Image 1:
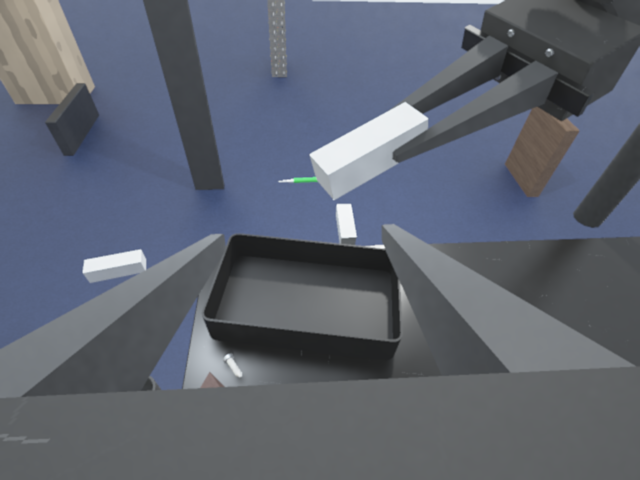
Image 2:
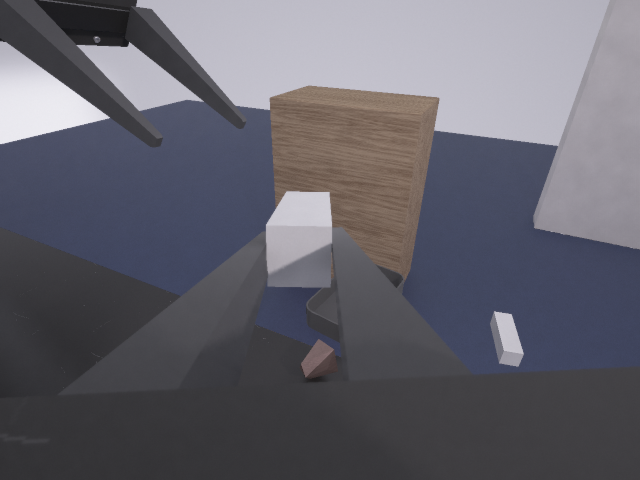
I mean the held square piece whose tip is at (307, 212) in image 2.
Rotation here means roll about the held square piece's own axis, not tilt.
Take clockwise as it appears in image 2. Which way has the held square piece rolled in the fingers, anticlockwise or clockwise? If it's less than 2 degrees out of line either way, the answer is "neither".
clockwise
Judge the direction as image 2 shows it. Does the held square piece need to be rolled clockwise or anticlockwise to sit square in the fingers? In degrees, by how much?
anticlockwise, 4 degrees
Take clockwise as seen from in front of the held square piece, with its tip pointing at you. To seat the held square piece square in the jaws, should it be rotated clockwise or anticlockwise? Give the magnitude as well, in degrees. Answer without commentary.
clockwise, 4 degrees
